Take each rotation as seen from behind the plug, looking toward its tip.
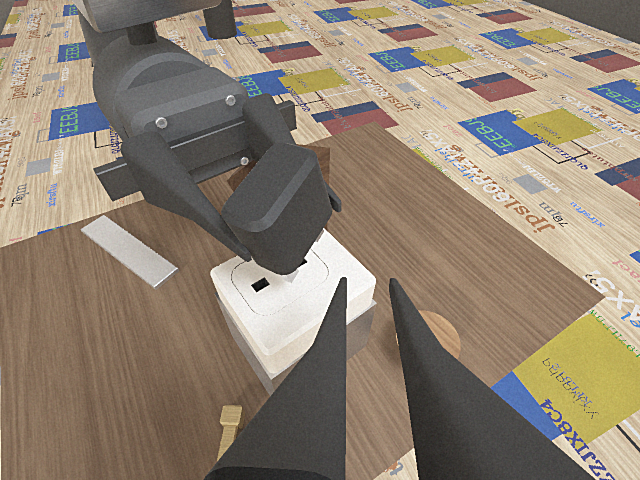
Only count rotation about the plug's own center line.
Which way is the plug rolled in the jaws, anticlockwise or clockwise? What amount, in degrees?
22° anticlockwise
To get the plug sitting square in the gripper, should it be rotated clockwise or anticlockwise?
clockwise
